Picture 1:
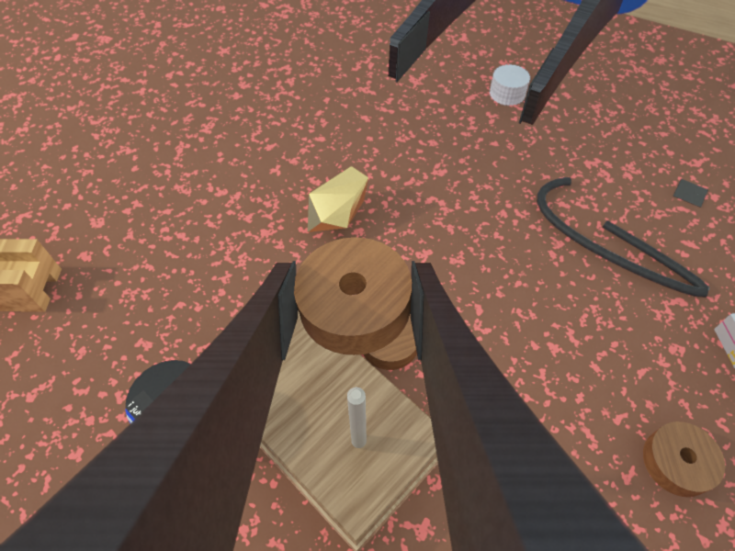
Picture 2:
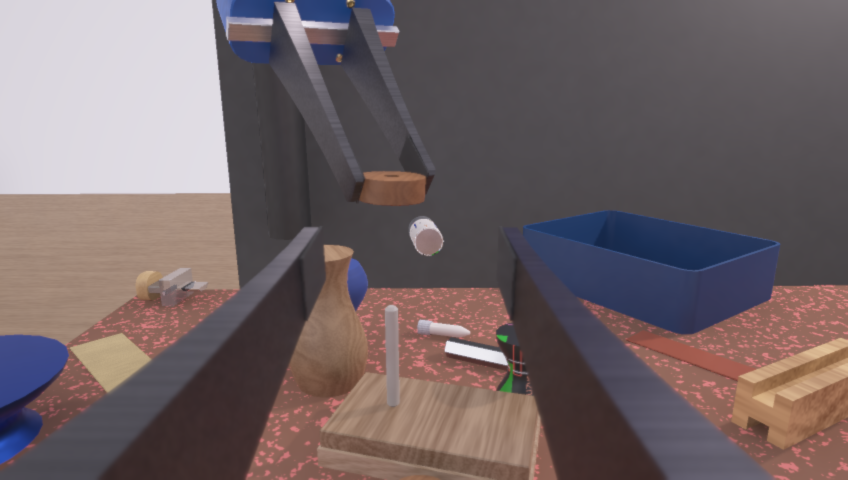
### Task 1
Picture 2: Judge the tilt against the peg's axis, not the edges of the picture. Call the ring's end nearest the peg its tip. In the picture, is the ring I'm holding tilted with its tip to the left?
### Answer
Yes
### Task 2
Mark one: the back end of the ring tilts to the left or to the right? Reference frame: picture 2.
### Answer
right
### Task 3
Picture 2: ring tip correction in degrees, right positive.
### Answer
2
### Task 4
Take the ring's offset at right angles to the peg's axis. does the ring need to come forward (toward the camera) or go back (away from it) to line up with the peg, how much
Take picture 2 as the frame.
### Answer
back, 4.3 mm
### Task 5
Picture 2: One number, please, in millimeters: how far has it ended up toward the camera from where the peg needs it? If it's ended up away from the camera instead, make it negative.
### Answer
+4.3 mm
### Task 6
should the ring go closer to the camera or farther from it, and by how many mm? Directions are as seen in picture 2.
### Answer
farther from the camera, 4.3 mm
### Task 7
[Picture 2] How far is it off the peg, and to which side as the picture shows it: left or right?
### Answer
1.0 mm to the right
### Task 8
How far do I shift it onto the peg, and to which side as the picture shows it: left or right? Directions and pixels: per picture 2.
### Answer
1.0 mm to the left
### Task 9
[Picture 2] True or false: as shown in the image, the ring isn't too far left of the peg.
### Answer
True
